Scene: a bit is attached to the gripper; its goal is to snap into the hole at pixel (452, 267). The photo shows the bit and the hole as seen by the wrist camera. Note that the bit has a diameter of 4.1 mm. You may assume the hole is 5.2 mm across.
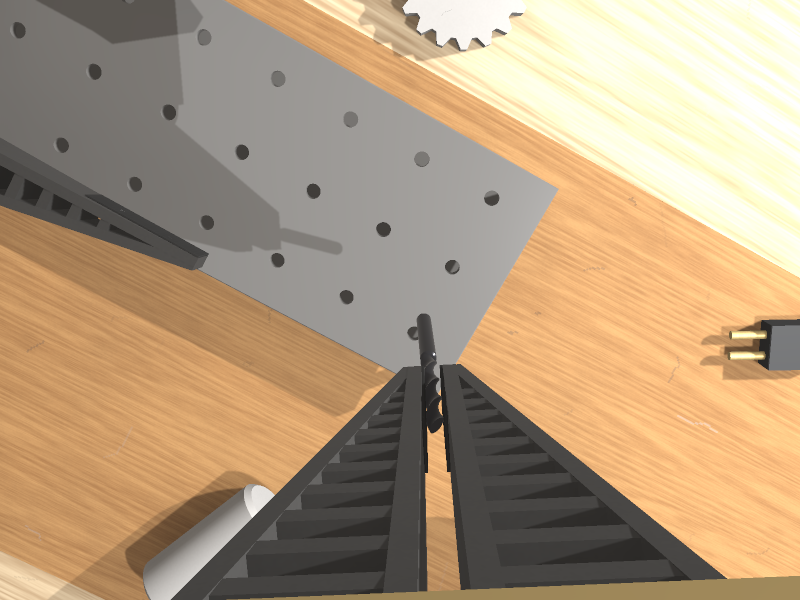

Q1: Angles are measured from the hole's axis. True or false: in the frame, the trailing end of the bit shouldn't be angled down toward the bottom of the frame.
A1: True
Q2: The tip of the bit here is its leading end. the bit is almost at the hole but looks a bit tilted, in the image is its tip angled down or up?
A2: its tip is angled up.
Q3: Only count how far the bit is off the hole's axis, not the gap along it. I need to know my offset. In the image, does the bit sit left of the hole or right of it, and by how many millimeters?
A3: Left of it, 10.7 mm
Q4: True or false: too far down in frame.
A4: True
